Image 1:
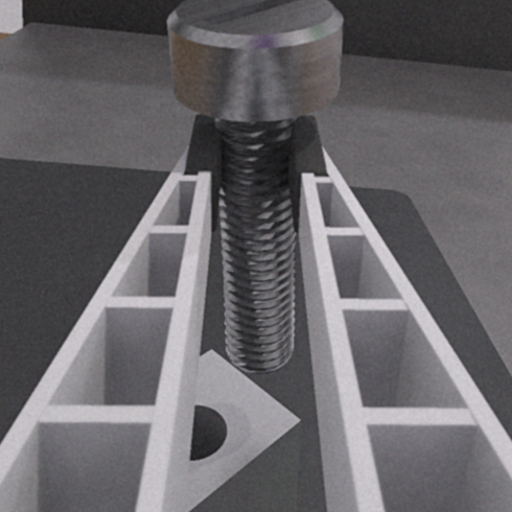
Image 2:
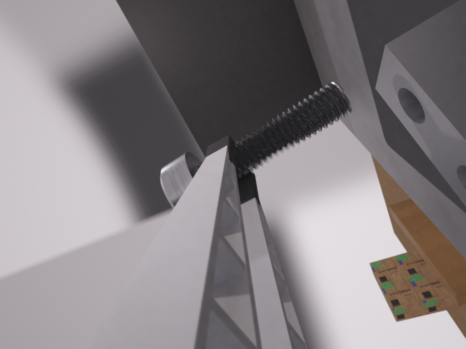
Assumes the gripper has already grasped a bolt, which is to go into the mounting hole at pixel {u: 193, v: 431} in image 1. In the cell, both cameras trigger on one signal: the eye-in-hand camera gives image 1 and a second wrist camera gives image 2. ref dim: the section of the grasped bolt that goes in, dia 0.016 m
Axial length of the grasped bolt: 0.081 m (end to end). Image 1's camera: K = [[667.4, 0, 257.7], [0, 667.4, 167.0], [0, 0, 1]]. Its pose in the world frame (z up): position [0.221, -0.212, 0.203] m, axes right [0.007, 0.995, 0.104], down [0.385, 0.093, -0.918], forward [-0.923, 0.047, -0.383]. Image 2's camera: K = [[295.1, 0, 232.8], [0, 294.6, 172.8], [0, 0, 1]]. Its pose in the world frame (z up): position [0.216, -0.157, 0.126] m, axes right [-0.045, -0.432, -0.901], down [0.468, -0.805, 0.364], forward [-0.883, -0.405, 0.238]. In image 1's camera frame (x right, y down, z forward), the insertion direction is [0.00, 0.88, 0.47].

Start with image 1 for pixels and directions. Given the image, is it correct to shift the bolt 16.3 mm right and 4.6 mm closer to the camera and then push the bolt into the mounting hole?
Not yet. That move goes the wrong way. Tilt the bolt's tail end 2° farther from the camera, pivoting on its leading end. Move the bolt 16.3 mm left and 4.6 mm closer to the camera. Then push it straight in.
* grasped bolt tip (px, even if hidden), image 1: [259, 349]
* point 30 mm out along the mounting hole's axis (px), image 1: [187, 337]
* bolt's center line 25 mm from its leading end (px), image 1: [258, 265]
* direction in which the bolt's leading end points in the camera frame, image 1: [0.01, 0.86, 0.51]
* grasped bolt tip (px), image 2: [341, 97]
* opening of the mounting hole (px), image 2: [410, 106]
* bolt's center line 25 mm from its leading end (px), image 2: [288, 130]
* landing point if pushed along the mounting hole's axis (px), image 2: [390, 68]
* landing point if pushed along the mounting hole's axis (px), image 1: [259, 413]
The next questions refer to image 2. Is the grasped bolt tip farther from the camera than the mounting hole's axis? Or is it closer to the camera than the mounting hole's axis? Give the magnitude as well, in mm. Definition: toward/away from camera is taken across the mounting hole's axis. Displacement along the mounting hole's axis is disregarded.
1.5 mm closer
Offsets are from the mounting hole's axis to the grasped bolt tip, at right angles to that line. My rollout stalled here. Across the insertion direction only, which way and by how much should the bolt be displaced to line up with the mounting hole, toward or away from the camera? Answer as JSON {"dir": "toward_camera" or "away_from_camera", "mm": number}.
{"dir": "away_from_camera", "mm": 1.5}
